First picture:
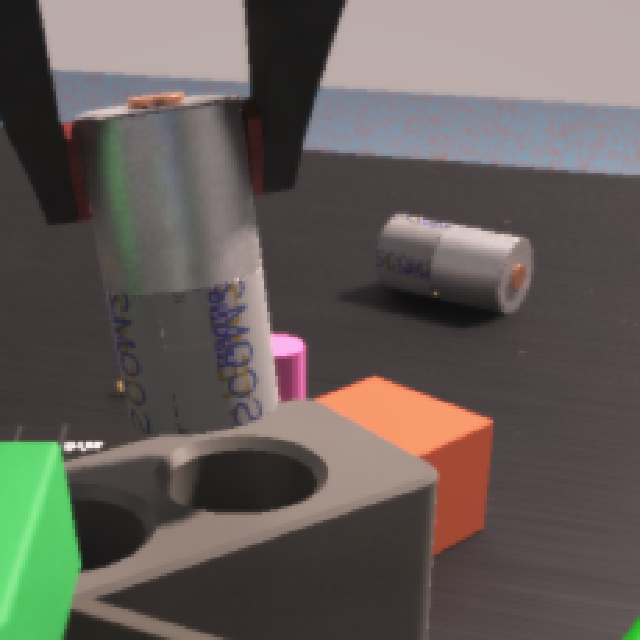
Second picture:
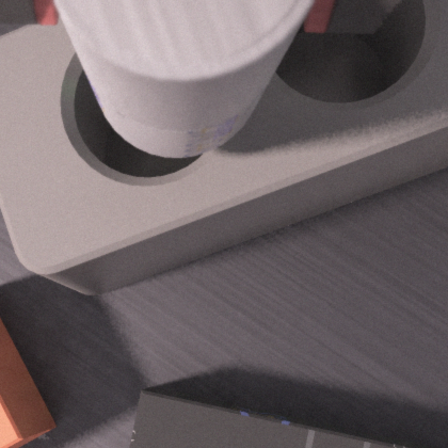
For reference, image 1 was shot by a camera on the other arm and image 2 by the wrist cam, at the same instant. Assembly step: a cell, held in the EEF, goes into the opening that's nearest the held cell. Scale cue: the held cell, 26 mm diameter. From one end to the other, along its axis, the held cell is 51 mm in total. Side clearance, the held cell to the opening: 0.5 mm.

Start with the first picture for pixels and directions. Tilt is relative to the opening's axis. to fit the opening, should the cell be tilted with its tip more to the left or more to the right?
left

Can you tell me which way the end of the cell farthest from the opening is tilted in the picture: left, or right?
Left

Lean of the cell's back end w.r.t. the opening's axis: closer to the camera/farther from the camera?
farther

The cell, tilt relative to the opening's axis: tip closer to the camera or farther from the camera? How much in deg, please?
6.4° closer

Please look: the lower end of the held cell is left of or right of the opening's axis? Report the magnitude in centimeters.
0.61 cm left

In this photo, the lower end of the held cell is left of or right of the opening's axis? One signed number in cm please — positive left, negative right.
0.61

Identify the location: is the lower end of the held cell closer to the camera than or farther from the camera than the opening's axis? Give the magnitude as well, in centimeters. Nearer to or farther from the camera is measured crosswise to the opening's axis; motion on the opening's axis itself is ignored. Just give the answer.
0.04 cm closer
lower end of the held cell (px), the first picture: (204, 411)
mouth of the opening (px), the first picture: (241, 472)
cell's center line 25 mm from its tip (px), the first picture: (181, 265)
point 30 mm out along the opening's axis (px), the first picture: (237, 310)
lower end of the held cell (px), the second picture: (177, 72)
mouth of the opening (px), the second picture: (148, 97)
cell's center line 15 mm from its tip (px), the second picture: (179, 44)
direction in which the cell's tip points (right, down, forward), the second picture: [0.05, -0.08, 1.00]
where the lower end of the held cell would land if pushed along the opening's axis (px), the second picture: (183, 100)
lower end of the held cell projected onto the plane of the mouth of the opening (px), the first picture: (207, 474)

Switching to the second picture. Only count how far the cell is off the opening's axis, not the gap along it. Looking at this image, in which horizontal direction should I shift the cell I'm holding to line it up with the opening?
To the left.

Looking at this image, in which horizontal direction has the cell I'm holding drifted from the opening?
To the right.
